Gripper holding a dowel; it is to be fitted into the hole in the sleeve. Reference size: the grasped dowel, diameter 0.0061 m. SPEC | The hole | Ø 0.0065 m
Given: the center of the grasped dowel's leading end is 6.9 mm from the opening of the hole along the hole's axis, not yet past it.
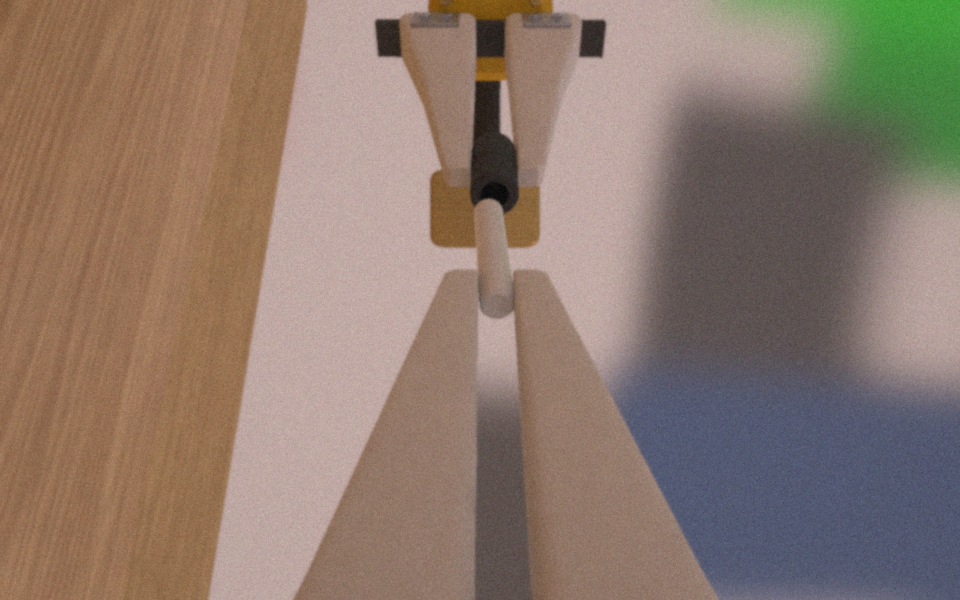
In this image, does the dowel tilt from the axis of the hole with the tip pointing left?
yes
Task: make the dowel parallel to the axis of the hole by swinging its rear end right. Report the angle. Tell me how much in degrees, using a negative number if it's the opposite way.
-2
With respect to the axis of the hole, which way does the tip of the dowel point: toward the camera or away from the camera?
away
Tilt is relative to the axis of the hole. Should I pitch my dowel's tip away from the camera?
No.
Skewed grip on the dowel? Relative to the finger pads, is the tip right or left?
left
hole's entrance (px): (494, 195)
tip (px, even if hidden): (488, 211)
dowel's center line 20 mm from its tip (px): (492, 257)
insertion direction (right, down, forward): [0.00, -0.60, 0.80]
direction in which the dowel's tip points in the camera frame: [-0.04, -0.56, 0.83]
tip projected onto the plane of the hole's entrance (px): (488, 195)
